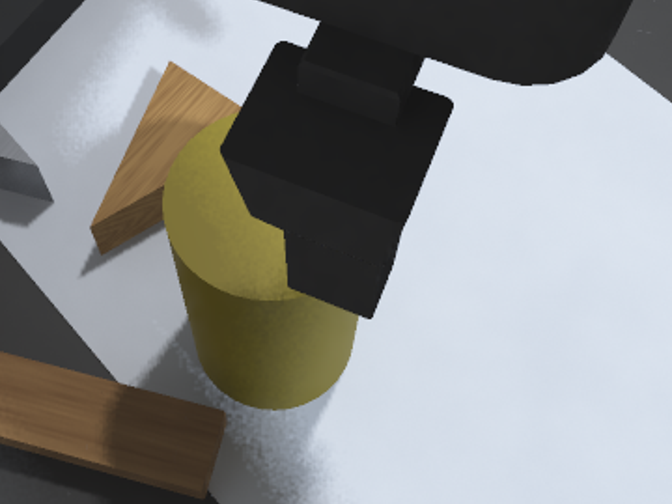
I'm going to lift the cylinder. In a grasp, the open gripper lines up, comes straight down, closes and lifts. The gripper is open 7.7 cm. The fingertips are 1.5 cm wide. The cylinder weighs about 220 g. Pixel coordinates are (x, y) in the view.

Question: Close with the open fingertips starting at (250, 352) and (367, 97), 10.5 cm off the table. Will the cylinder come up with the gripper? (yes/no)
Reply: no
